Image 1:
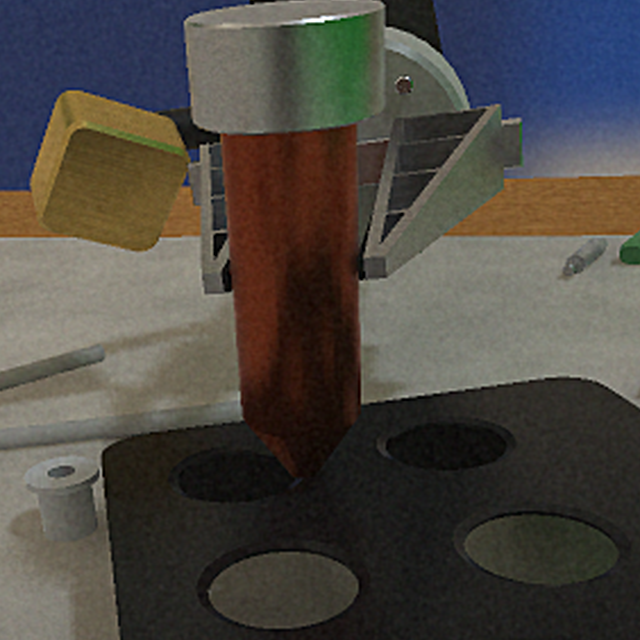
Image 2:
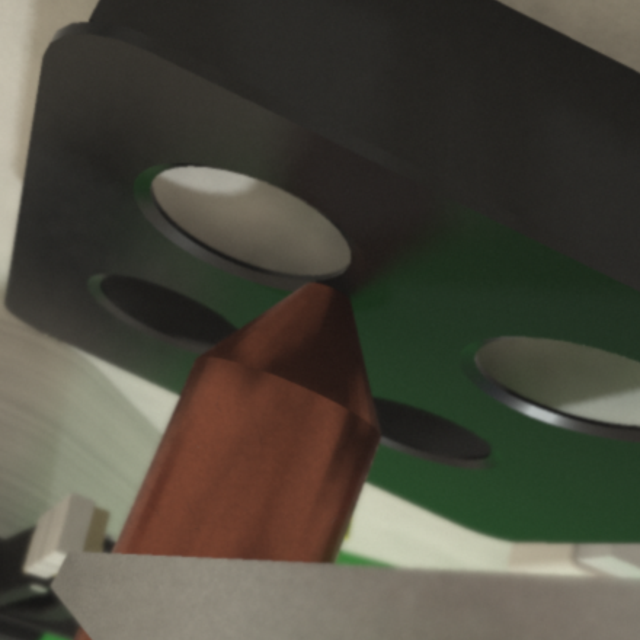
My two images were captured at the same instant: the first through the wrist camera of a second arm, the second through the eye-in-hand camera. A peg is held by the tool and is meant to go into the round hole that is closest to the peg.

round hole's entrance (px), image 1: (237, 471)
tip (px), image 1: (304, 470)
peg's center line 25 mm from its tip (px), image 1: (299, 366)
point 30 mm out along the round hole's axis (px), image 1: (225, 343)
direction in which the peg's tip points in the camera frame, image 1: [0.08, 0.88, 0.47]
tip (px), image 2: (328, 293)
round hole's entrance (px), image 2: (245, 233)
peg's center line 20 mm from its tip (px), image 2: (271, 436)
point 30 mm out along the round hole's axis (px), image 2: (152, 458)
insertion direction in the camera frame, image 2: [0.38, -0.85, 0.37]
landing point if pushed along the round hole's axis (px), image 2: (329, 290)
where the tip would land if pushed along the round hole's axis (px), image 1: (304, 472)

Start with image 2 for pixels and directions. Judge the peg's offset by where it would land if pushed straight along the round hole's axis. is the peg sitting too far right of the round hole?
yes

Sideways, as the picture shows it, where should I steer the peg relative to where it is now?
Further left

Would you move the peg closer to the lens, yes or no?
Yes

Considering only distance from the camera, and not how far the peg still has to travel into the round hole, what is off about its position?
It is too far from the camera

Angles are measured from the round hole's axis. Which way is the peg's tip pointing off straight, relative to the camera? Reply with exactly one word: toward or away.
toward

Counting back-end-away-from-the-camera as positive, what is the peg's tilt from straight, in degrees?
5 degrees

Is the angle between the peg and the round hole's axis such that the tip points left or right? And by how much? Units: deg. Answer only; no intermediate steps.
1° right

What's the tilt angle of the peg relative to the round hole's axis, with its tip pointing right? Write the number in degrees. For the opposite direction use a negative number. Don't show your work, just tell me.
1
